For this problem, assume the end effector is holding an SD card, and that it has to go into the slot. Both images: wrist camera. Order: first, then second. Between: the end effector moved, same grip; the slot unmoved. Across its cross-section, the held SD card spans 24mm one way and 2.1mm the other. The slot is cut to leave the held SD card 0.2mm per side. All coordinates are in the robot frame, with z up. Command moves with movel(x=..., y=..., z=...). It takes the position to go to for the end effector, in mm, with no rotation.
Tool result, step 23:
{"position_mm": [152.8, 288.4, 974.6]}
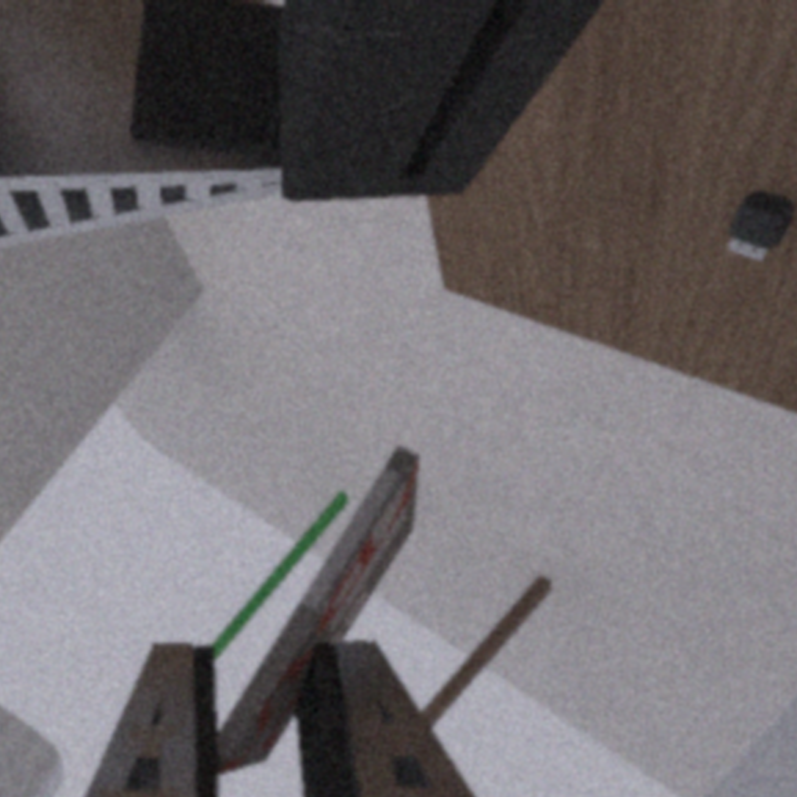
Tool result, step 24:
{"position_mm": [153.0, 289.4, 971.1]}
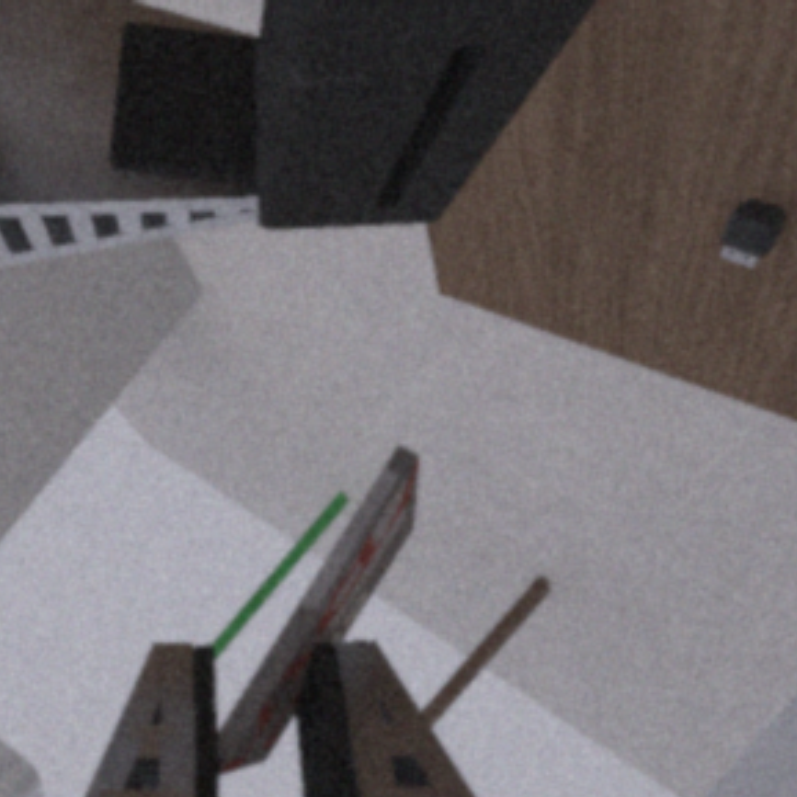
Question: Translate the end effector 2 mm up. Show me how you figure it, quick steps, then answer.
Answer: Now at [153.0, 289.4, 971.1]
Move by [0.0, 0.0, 2.0]
x: 153.0 + 0.0 = 153.0
y: 289.4 + 0.0 = 289.4
z: 971.1 + 2.0 = 973.1
So: movel(x=153.0, y=289.4, z=973.1)
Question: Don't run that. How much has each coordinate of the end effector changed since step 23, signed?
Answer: [0.2, 1.0, -3.5]
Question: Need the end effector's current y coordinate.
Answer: 289.4
